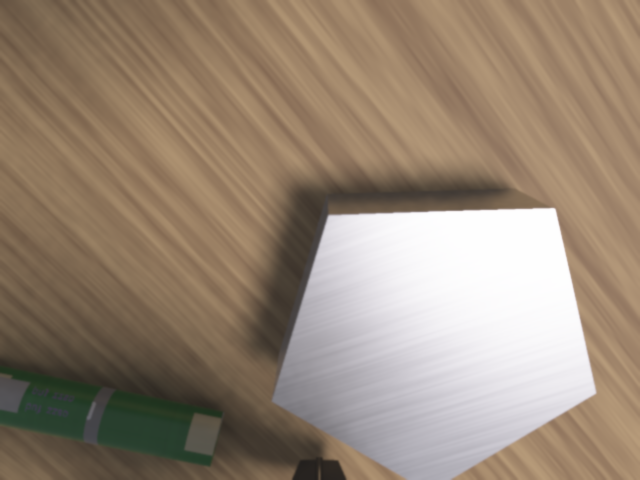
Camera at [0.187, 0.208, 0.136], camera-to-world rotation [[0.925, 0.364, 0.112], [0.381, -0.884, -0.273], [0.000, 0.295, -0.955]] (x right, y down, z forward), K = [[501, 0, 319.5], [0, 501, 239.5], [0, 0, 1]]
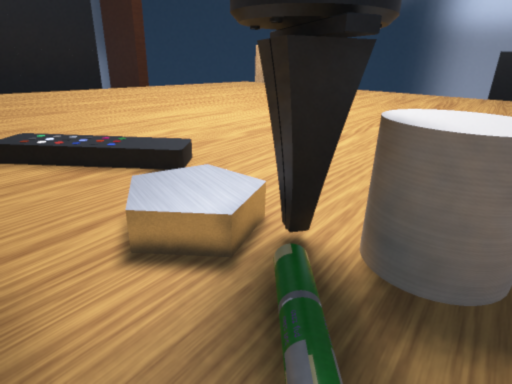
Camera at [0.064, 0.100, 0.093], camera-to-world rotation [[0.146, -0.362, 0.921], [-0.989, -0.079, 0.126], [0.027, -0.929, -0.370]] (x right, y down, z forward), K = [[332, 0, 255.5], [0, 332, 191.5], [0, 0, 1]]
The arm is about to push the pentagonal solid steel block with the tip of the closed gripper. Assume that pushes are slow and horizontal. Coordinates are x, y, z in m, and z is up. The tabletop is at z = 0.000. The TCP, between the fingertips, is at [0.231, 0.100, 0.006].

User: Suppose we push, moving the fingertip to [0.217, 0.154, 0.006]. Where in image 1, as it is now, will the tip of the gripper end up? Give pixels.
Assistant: [346, 313]

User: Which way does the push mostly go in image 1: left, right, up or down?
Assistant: up

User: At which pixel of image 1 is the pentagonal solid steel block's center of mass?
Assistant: [425, 328]

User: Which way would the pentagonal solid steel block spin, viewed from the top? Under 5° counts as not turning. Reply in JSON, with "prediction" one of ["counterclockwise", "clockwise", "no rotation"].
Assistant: {"prediction": "clockwise"}
